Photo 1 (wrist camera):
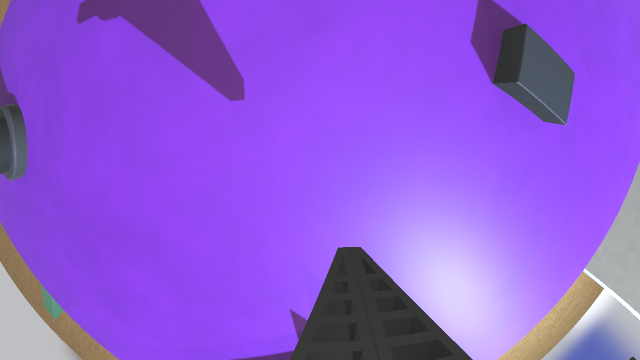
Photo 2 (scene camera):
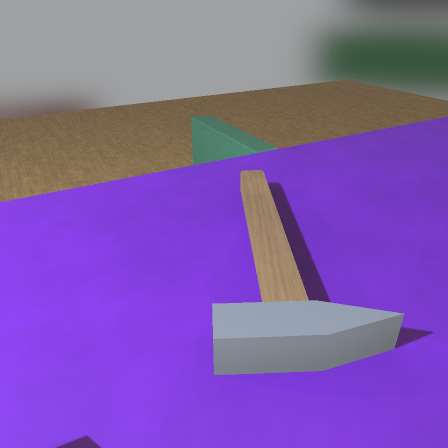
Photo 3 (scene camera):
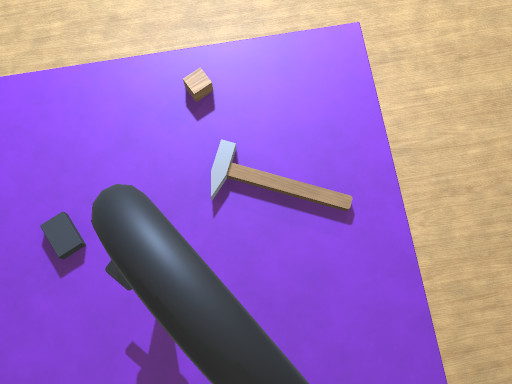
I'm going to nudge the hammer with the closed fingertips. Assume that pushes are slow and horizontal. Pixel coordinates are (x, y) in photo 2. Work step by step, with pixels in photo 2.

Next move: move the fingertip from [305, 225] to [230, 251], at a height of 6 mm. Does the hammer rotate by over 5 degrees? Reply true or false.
Center of mass: [284, 317]
Looking along the push, its line passes 87 mm right of the center of mass.
Pushing on the right turns it counterclockwise.
Answer: true
